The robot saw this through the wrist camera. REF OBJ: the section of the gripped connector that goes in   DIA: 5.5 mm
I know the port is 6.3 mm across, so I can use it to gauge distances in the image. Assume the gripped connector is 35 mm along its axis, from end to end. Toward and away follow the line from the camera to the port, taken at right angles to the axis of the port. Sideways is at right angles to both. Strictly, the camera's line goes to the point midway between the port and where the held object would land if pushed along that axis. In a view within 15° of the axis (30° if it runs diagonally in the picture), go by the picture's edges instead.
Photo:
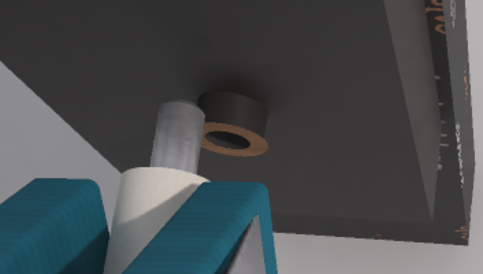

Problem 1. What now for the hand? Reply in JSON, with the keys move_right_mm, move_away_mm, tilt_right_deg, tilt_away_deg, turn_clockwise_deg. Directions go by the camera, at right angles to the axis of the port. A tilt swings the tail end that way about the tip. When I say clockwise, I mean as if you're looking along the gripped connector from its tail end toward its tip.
{"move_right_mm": 6.3, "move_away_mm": 11.3, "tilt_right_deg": -2, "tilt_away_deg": 3, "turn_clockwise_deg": 0}
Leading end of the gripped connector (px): [183, 106]
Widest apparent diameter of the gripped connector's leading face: 32 px
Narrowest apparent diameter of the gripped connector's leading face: 13 px
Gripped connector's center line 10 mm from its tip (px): [172, 179]
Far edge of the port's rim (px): [225, 148]
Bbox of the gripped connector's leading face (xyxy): [167, 99, 199, 113]
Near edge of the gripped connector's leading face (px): [184, 99]
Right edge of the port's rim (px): [250, 144]
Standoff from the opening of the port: 1.3 mm
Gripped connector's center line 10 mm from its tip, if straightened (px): [169, 179]
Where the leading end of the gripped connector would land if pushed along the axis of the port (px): [185, 97]
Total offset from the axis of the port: 12.9 mm
